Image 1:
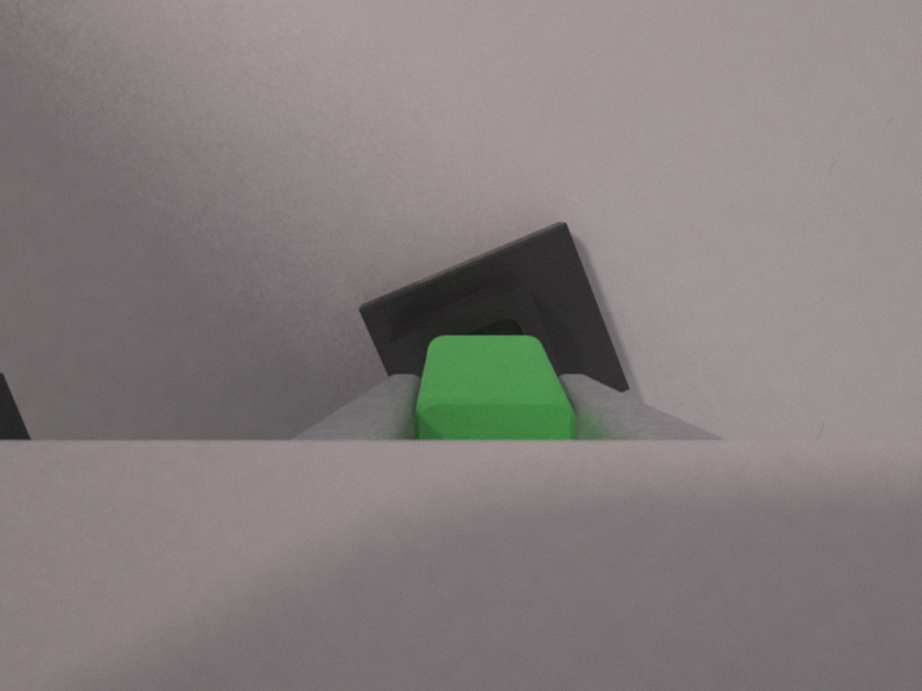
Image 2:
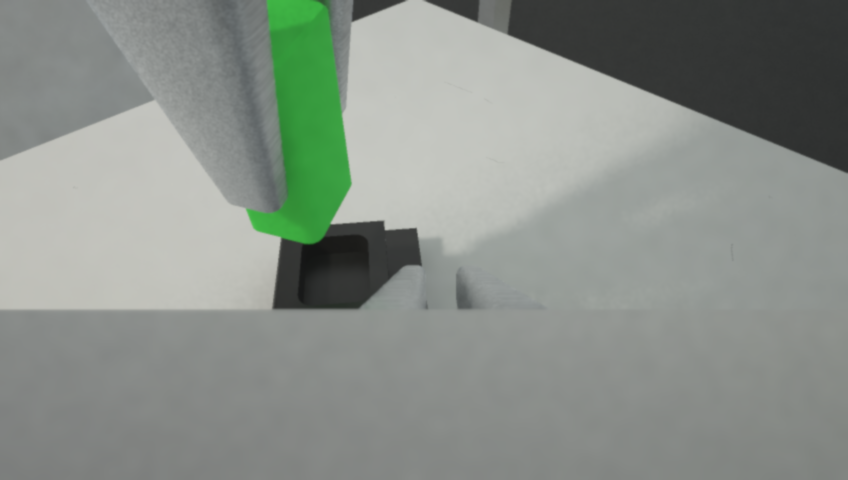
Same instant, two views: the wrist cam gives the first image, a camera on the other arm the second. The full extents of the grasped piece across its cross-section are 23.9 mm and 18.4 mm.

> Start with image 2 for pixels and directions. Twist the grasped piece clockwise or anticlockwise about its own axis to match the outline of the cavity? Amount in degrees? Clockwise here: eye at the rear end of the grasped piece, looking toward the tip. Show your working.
Across its tip, its midline runs from (273, 197) to (335, 211)
Matched to the cavity, that would run from (270, 206) to (338, 202)
So it's rolled about 22° clockwise
=> Anticlockwise, 22 deg

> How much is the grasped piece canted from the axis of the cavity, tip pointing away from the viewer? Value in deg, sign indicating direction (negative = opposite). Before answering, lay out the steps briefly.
Tip at (304, 204)
30 mm back along its center line: (278, 103)
If it were straight, that would be at (279, 97)
The difference has a component of 5.1 px toward the viewer
At about 2.57 px/mm, that's 5.1 / 2.57 = 2.0 mm
Its rear end leans asin(2.0 / 30) = 4° that way, so its tip points away from the viewer
=> 4
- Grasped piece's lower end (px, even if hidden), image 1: (485, 377)
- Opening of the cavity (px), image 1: (482, 370)
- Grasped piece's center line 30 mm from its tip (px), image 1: (490, 423)
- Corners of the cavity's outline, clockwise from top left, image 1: (418, 353), (515, 313), (544, 386), (449, 426)
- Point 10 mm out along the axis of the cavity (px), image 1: (485, 379)
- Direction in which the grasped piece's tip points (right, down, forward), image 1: [0.00, -0.20, 0.98]
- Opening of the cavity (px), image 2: (334, 267)
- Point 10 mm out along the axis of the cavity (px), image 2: (329, 244)
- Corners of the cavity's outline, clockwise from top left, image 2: (302, 238), (368, 233), (370, 300), (296, 306)
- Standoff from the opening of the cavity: 25.0 mm
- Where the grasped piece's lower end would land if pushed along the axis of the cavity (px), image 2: (319, 268)
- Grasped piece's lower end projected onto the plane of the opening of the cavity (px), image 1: (475, 354)
